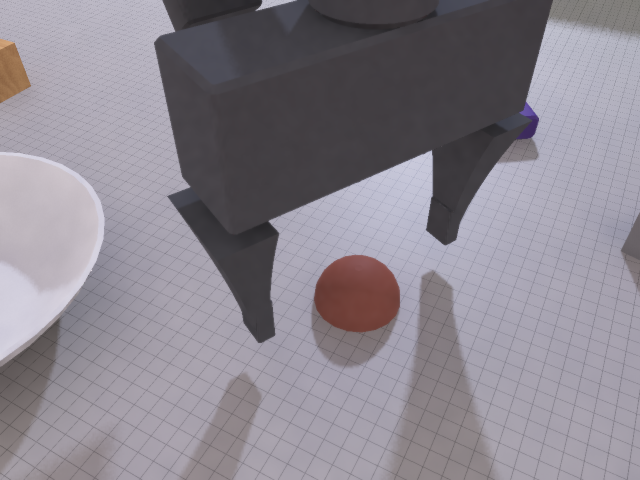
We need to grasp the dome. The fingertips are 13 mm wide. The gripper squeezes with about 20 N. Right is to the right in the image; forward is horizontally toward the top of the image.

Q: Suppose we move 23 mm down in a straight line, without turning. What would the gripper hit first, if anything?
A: The table
